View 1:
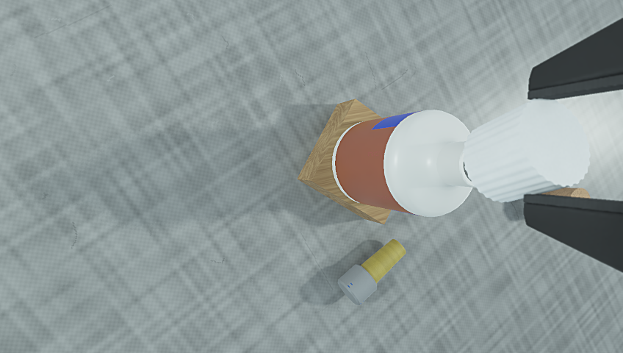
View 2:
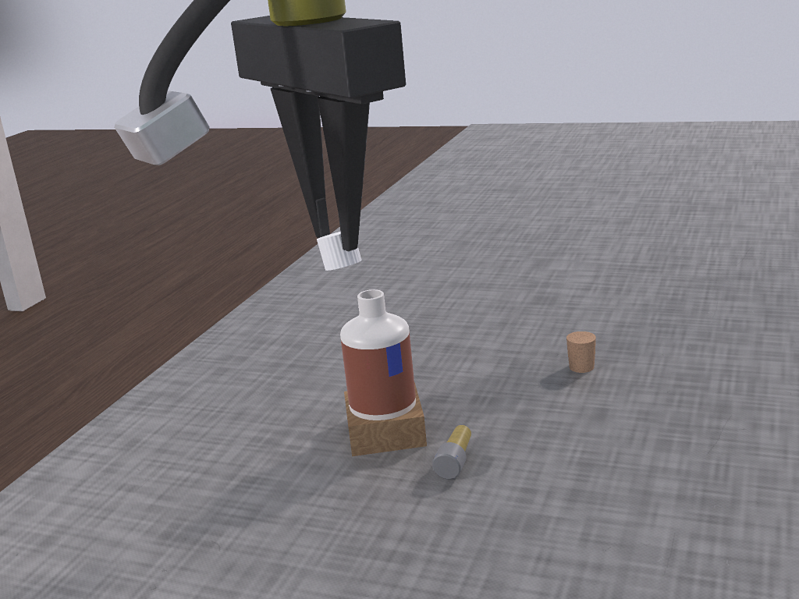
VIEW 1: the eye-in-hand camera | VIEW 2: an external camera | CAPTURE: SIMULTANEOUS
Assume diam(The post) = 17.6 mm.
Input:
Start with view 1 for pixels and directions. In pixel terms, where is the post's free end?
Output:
[478, 164]
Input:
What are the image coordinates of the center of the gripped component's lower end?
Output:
[495, 163]
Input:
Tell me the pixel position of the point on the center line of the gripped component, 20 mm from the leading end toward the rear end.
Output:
[553, 141]
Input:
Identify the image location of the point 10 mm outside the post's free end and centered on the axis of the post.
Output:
[499, 164]
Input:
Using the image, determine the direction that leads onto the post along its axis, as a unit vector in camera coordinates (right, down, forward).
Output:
[-0.36, -0.04, 0.93]
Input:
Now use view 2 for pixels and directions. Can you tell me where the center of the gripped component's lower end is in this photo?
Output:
[343, 265]
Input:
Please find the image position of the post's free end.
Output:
[370, 294]
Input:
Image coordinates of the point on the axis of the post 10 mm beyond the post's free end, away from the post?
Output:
[368, 280]
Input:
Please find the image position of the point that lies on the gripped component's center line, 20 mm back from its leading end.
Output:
[335, 235]
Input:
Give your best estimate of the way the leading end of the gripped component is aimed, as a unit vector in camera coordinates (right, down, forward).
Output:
[0.26, 0.95, 0.15]
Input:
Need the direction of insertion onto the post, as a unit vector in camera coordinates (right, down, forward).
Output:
[0.09, 0.92, 0.38]
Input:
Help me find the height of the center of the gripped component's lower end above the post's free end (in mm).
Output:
25.6 mm
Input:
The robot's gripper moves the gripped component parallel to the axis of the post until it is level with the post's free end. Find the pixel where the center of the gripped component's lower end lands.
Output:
[348, 301]
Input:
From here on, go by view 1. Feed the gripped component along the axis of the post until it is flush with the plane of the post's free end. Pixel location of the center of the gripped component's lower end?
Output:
[440, 162]
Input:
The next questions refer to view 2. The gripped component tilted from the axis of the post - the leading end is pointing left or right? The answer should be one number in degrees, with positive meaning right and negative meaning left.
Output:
9
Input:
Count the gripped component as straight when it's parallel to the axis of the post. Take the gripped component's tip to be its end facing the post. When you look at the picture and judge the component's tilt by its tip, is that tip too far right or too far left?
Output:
The tip is too far right.
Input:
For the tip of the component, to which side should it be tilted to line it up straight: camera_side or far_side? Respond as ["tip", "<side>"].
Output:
["tip", "far_side"]
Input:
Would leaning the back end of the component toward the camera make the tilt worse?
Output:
No
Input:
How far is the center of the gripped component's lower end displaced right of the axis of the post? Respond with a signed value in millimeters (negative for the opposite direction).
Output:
-15.2
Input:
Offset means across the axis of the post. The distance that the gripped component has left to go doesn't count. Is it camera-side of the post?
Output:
Yes.
